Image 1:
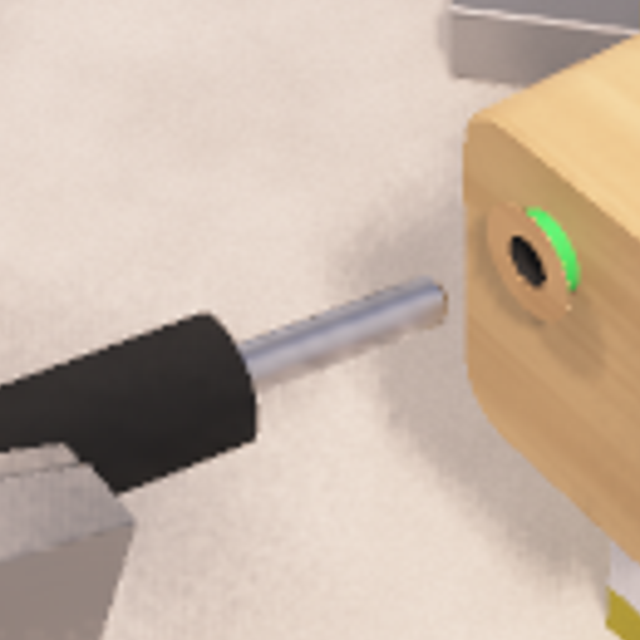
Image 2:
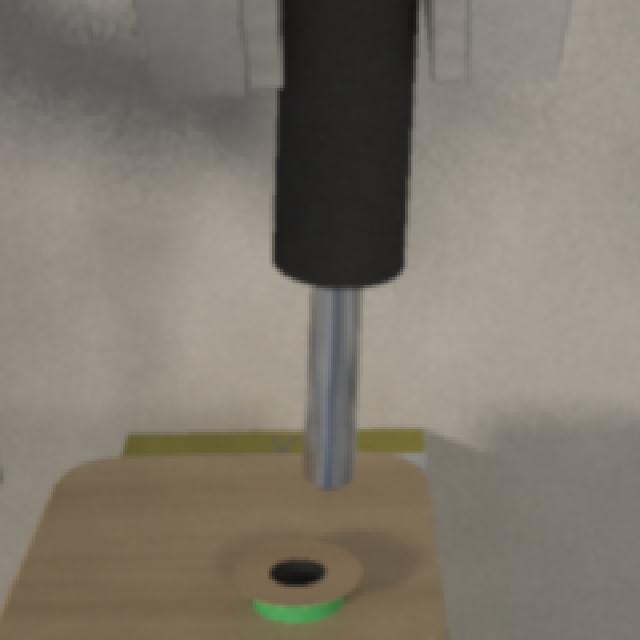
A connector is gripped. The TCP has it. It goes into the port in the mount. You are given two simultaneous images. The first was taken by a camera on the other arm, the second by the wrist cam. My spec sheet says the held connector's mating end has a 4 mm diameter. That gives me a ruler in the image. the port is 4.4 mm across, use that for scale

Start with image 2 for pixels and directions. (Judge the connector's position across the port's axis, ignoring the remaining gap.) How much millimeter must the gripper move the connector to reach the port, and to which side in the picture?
2.5 mm to the left
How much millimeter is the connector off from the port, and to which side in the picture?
2.5 mm to the right
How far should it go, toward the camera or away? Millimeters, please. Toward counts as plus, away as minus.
+1.6 mm
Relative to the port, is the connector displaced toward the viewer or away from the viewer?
Away from the viewer
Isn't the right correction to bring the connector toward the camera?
Yes
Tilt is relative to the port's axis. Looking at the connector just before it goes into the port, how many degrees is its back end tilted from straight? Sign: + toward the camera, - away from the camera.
+6°
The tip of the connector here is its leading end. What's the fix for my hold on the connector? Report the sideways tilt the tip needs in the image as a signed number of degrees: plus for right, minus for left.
4°
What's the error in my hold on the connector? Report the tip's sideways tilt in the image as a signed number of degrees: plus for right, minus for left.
-4°
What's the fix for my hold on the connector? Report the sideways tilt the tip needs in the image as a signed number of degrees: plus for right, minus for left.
4°
